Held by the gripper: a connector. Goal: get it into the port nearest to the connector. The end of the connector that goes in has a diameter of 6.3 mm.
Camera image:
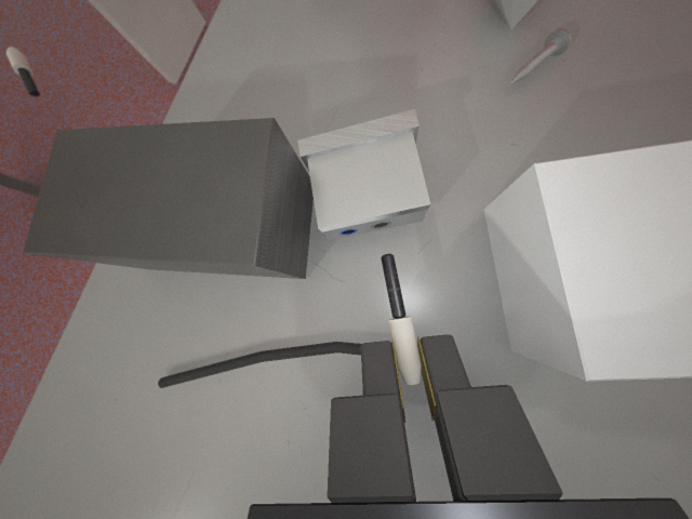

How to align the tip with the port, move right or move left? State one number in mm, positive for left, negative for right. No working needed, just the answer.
0.0

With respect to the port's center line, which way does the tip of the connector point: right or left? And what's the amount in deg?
0 degrees

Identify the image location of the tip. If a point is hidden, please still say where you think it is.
(386, 254)

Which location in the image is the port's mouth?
(380, 225)

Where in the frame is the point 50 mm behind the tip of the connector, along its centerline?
(408, 364)

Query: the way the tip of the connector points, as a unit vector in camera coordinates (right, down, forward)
[-0.16, -0.97, 0.19]

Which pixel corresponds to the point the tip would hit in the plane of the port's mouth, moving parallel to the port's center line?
(380, 225)

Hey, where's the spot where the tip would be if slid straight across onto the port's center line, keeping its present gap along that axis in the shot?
(386, 254)
